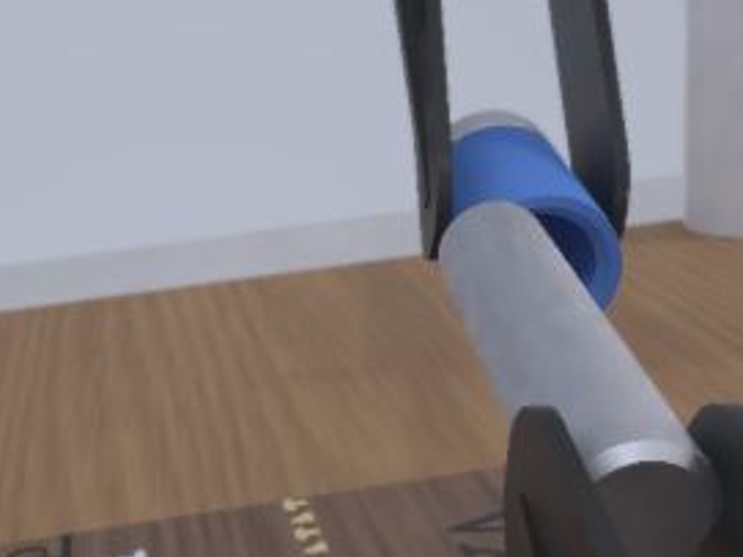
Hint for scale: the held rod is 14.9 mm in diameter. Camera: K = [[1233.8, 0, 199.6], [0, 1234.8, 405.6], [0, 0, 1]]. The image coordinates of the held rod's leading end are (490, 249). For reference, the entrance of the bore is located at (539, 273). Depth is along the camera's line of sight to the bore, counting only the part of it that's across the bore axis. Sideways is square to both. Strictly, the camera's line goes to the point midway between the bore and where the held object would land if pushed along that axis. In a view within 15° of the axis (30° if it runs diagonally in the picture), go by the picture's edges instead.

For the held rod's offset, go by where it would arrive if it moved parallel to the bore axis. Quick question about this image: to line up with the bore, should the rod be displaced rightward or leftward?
It should be displaced rightward.
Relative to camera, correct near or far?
Far
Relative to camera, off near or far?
Near
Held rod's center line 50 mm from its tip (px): (581, 411)
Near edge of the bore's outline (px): (515, 225)
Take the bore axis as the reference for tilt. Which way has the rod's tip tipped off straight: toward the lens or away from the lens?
Away from the lens, by 2°.
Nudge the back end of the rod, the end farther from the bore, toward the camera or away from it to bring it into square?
Away from it
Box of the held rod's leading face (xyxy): [446, 207, 534, 290]
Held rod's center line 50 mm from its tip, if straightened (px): (575, 428)
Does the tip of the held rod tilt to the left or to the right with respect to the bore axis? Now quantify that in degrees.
Left, 1 degree
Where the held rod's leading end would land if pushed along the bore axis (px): (489, 248)
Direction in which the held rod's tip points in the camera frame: [0.02, -0.45, 0.89]
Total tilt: 2 degrees
